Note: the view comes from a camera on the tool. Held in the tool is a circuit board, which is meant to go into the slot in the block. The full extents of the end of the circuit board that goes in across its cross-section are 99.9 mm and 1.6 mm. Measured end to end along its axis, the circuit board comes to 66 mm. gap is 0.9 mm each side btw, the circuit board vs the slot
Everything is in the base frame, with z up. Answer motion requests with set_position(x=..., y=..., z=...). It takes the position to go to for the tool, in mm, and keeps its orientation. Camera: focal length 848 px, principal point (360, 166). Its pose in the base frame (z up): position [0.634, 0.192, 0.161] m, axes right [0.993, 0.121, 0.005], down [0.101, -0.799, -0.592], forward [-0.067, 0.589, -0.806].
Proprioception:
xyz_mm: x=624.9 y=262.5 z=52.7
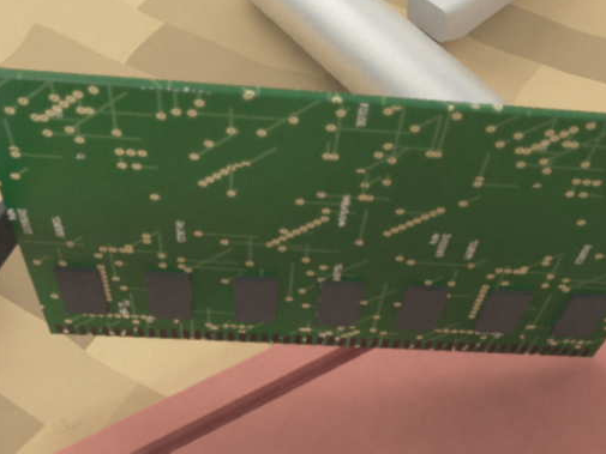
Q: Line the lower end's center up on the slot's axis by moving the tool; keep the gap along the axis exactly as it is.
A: set_position(x=625.3, y=262.0, z=52.7)
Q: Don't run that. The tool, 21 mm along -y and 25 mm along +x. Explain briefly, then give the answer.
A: Now at x=624.9 y=262.5 z=52.7
Move by x=25.0 y=-21.0 z=0.0
x: 624.9 + 25.0 = 649.9
y: 262.5 - 21.0 = 241.5
z: 52.7 + 0.0 = 52.7
So: set_position(x=649.9, y=241.5, z=52.7)
